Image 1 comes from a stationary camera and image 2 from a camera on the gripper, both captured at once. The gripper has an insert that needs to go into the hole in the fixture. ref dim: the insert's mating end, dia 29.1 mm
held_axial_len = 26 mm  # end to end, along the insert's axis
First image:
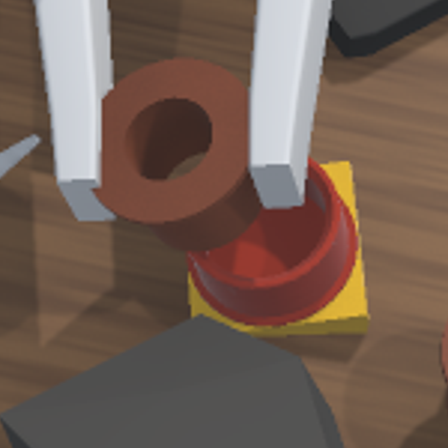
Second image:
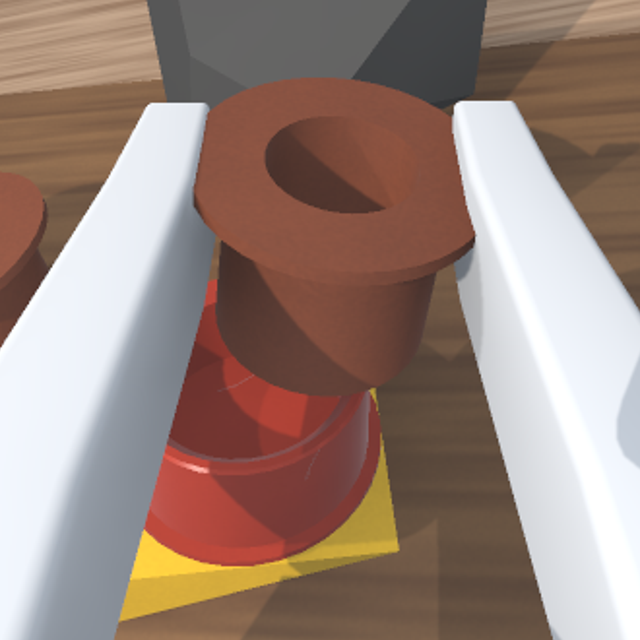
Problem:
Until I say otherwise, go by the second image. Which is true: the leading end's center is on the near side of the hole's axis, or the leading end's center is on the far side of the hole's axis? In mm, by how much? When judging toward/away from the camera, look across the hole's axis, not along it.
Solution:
1.8 mm to the near side

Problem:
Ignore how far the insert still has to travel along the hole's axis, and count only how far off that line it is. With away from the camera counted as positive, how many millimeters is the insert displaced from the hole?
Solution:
-1.8 mm

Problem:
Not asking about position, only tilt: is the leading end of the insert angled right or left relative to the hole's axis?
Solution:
Left
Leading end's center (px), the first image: (203, 192)
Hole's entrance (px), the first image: (260, 215)
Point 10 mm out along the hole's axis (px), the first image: (253, 195)
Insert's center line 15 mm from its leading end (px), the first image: (183, 162)
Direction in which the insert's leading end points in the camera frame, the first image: [0.33, 0.41, 0.85]
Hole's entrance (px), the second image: (245, 361)
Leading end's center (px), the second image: (320, 310)
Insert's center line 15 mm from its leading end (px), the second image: (333, 227)
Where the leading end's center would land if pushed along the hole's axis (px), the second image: (321, 365)
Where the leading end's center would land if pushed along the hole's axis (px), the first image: (212, 215)
